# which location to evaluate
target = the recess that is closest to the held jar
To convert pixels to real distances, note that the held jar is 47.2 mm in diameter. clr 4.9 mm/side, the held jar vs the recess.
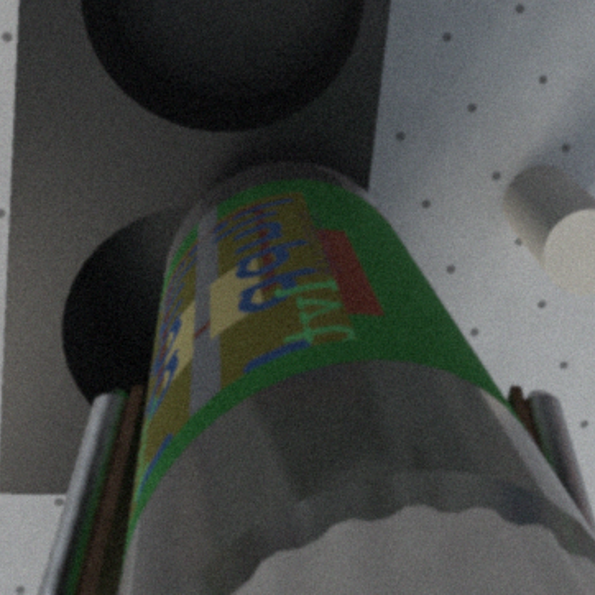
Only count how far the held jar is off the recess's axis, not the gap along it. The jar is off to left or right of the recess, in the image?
Right
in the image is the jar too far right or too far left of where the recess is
too far right
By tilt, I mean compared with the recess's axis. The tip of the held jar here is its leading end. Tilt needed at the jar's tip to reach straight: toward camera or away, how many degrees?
Toward, 4°
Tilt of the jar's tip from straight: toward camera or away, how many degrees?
Away, 4°
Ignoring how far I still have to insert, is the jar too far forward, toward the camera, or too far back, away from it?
It's too far forward.
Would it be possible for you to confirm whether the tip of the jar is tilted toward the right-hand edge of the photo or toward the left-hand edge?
It is tilted toward the left-hand edge.
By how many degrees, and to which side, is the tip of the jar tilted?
5° to the left
